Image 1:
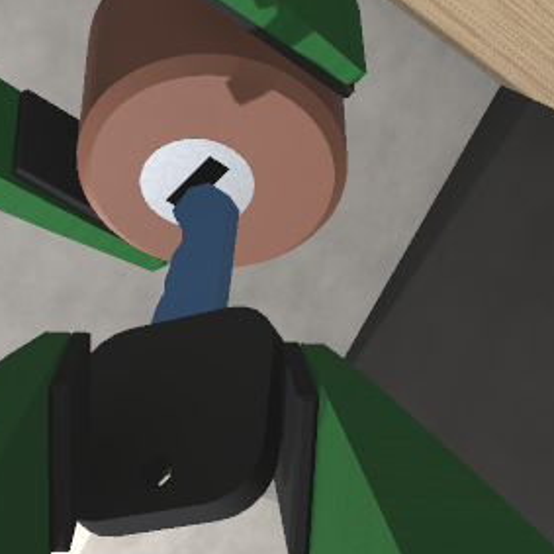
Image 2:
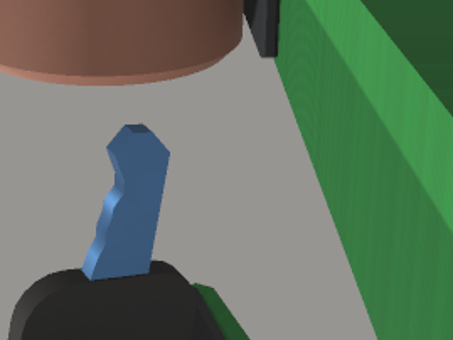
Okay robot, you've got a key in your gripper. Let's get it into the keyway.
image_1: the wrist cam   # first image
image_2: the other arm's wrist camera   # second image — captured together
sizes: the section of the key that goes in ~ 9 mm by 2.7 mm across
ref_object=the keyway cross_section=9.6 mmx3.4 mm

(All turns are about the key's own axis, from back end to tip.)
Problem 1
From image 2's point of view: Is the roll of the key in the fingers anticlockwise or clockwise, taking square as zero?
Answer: clockwise
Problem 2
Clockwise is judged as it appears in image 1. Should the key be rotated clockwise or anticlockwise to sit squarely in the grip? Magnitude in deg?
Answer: clockwise, 29°
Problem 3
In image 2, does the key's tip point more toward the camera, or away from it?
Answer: toward
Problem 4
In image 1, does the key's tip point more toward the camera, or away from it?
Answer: away
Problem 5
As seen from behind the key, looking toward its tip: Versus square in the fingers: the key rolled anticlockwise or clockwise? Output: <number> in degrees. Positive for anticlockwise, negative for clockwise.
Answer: 29
